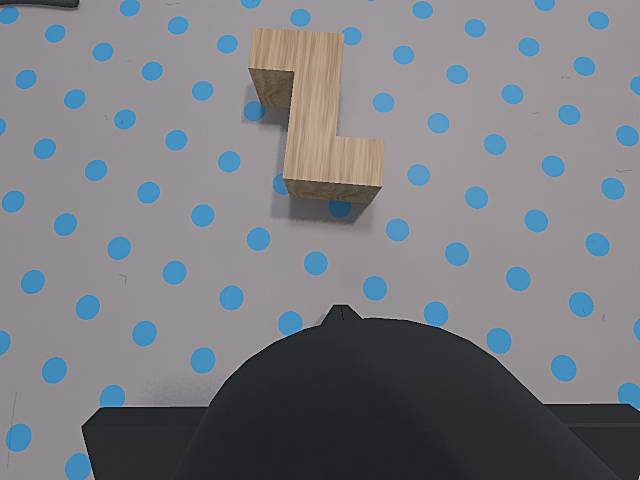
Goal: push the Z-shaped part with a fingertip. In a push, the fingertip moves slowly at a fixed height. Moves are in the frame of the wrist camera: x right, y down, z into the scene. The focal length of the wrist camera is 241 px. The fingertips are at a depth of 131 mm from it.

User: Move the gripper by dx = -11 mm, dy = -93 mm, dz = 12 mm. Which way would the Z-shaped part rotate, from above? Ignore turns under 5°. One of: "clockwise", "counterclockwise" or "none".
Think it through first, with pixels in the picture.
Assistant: The push goes from (340, 310) to (320, 147).
In the picture, it goes mostly up.
The center of mass is at (315, 120).
The push's line passes through the center of mass.
Pushing up, through the center of mass, slides it with almost no turn.
Answer: none

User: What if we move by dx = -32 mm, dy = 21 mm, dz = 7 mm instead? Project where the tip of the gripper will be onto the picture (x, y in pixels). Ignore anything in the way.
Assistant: (283, 343)

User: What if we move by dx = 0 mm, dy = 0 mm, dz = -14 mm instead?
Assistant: (342, 318)
